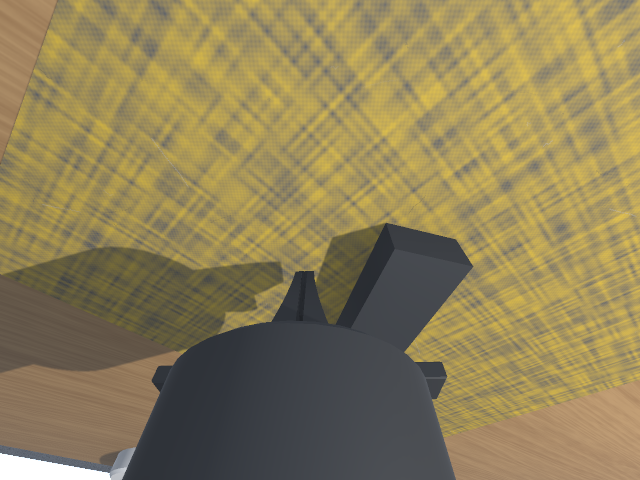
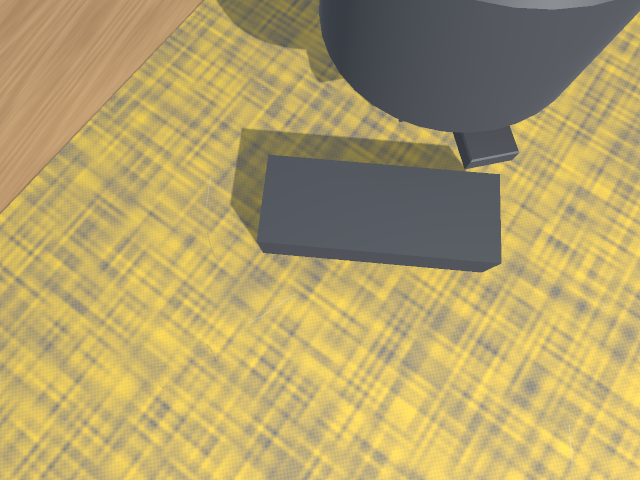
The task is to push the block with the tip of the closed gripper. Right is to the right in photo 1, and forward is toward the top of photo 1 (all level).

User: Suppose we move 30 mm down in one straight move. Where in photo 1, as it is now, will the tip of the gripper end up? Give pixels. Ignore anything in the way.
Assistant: [307, 244]

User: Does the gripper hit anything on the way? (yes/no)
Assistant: yes
